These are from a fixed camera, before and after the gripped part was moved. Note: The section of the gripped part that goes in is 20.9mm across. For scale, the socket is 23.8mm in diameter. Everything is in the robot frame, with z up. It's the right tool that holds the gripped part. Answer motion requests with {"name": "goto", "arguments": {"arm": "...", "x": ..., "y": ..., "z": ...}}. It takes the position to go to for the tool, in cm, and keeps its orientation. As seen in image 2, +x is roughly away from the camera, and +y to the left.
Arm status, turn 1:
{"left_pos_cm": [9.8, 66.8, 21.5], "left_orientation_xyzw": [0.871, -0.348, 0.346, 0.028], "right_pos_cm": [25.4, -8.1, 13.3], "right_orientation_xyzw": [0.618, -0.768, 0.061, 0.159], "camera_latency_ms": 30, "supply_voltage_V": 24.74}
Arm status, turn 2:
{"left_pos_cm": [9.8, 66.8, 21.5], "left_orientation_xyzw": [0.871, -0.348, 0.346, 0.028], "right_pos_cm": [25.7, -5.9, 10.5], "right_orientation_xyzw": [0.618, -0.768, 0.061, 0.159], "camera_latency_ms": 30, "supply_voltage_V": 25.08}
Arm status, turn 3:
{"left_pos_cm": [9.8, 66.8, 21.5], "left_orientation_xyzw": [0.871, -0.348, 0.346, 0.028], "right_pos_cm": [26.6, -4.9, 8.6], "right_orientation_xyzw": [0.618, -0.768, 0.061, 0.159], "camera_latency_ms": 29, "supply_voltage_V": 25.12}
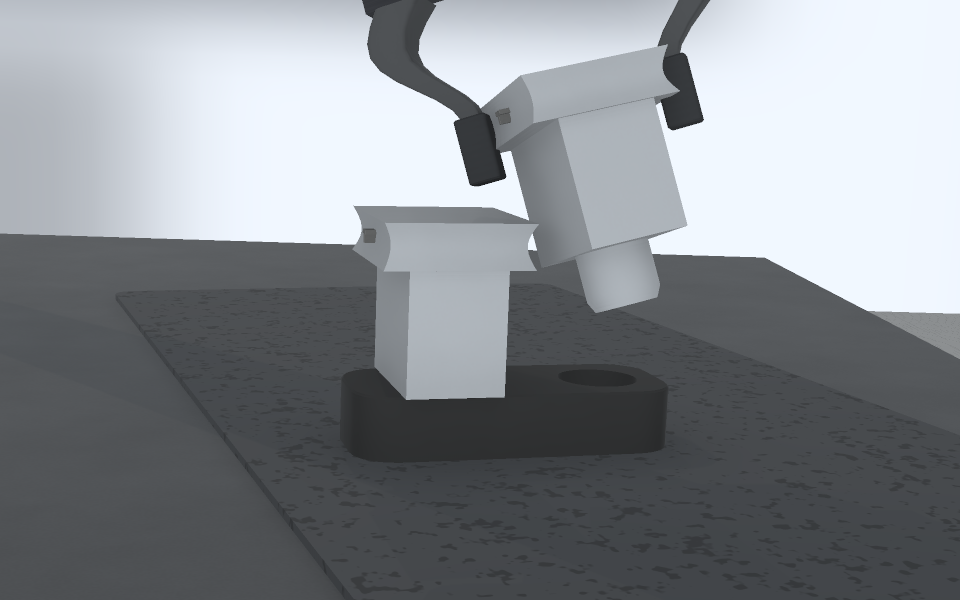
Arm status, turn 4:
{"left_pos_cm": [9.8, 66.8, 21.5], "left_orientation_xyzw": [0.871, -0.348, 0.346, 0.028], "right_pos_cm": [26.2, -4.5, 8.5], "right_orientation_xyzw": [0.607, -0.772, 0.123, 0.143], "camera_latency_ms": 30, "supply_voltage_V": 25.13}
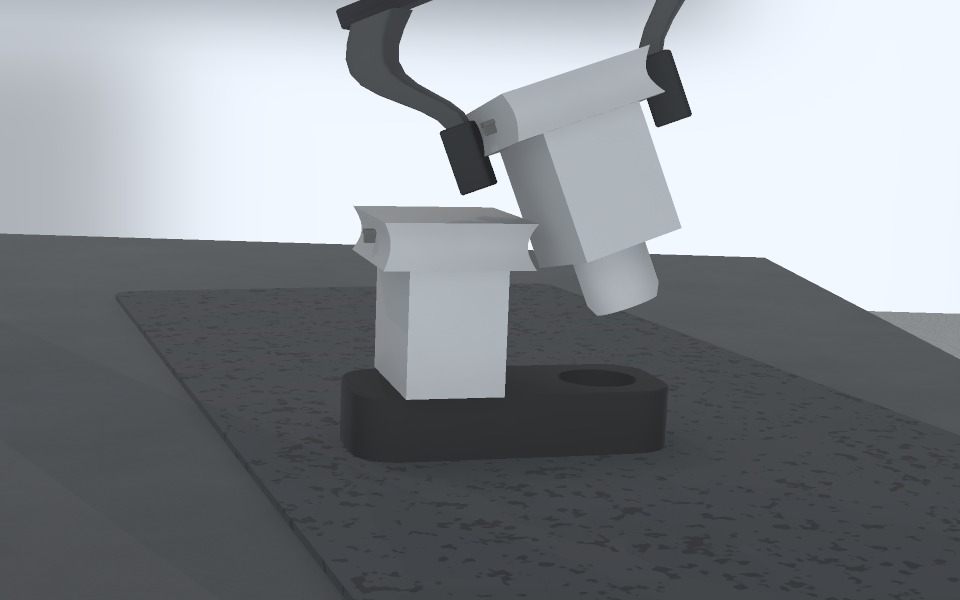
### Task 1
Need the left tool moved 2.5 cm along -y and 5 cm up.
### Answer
{"name": "goto", "arguments": {"arm": "left", "x": 9.8, "y": 64.3, "z": 26.5}}
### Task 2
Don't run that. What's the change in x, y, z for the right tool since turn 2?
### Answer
[0.5, 1.4, -2.0]
